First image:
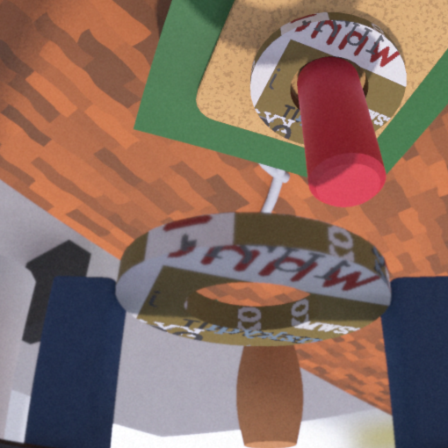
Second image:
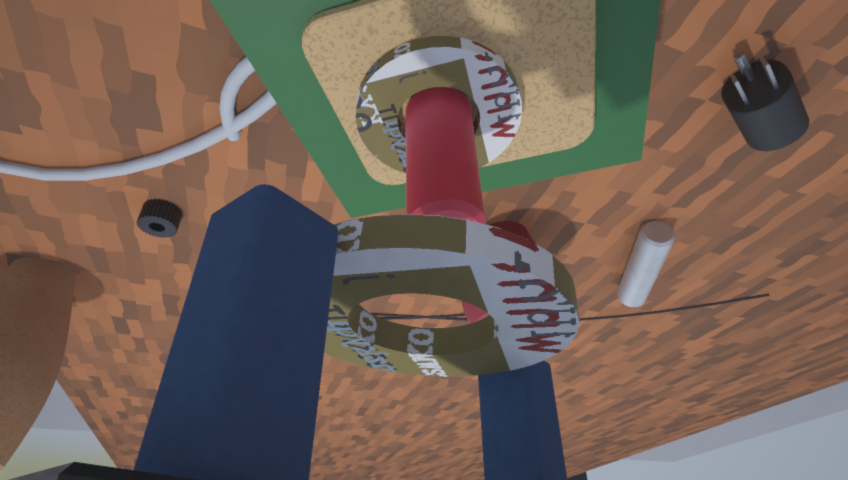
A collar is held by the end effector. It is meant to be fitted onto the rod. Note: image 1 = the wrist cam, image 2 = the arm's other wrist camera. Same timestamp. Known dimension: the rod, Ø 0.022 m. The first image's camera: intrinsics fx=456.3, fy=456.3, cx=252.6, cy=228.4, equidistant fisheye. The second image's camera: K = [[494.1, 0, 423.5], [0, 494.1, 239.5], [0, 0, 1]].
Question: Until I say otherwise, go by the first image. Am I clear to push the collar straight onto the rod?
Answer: Not yet. Tilt the collar's tail end 2° right and 6° closer to the camera, pivoting on its leading end. Move the collar 24.2 mm right and 15.0 mm farther from the camera. Then slide it straight on.
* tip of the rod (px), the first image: [348, 186]
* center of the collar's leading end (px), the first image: [253, 282]
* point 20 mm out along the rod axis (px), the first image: [358, 246]
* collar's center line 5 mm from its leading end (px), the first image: [252, 305]
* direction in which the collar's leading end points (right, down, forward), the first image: [0.03, -0.86, 0.50]
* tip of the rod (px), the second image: [446, 230]
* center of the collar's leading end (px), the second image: [425, 298]
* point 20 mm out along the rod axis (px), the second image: [450, 293]
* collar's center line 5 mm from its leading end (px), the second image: [423, 323]
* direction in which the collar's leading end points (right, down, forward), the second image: [0.07, -0.84, 0.54]
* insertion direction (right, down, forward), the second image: [-0.03, -0.81, 0.58]
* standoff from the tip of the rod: 36.4 mm
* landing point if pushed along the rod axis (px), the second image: [420, 159]
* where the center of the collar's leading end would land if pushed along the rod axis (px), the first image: [253, 156]
